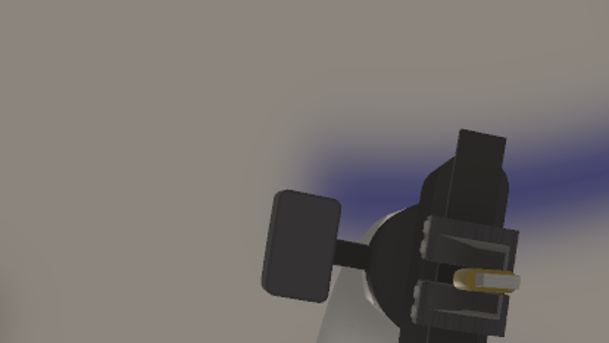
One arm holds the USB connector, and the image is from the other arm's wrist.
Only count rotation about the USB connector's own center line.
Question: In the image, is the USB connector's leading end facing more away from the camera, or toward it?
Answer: Toward
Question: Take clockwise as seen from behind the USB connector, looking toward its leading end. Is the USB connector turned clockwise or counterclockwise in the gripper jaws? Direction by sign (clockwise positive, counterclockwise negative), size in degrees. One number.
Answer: 5
